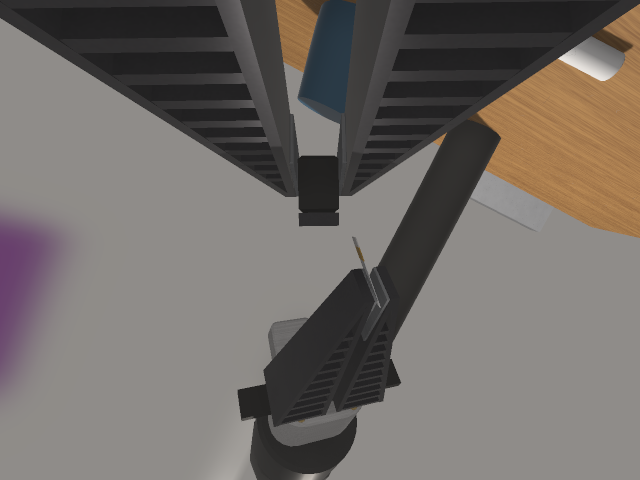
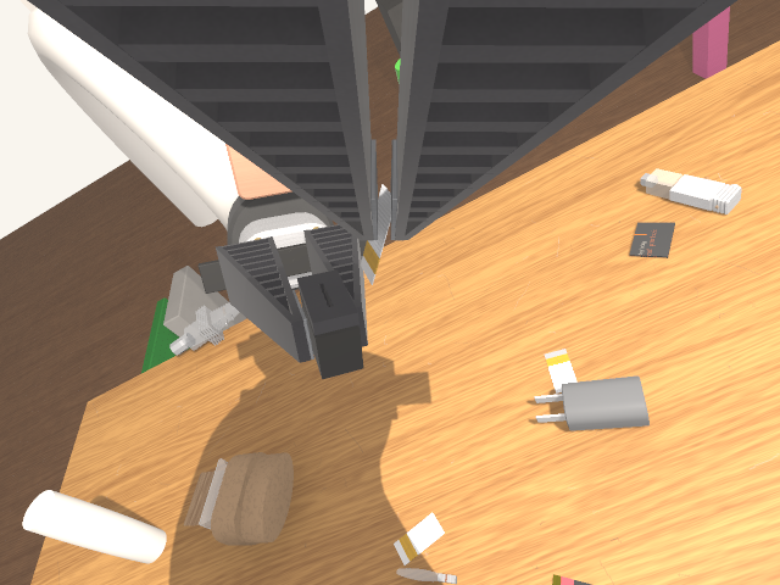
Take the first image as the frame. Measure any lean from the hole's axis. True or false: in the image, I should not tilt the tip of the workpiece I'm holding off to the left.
True
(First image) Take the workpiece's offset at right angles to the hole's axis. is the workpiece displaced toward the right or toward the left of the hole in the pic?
toward the right
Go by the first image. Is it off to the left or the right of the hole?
right
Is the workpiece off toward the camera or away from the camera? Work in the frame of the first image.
away from the camera
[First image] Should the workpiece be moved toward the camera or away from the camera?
toward the camera
